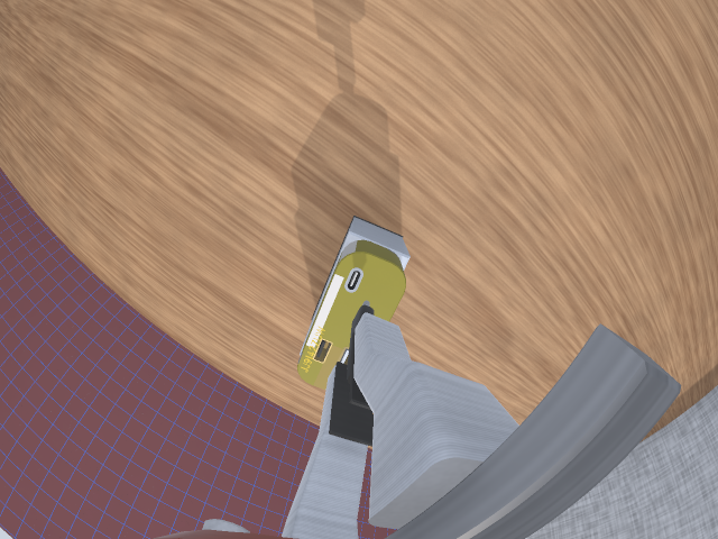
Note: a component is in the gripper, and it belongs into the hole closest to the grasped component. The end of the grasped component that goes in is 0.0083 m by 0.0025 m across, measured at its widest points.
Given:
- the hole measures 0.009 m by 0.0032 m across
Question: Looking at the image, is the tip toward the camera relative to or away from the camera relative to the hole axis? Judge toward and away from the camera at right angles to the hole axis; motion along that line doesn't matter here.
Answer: away
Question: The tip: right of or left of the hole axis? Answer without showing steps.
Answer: right
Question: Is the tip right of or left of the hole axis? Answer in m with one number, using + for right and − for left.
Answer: 0.0050
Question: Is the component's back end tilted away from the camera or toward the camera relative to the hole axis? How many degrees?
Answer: Unclear from this view: somewhere between 7° toward and 25° away. I'd look again from closer, or from another side.
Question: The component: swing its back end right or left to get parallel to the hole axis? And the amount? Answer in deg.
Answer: Unclear from this view: somewhere between 11° left and 20° right. I'd look again from closer, or from another side.
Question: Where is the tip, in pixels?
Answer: (363, 309)
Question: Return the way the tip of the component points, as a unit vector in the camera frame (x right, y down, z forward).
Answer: [0.02, -0.29, 0.96]
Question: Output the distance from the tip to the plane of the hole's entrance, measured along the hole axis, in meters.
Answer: 0.0092 m
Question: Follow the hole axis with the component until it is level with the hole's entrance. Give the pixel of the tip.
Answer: (364, 299)
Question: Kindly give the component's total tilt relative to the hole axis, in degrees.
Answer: 1°
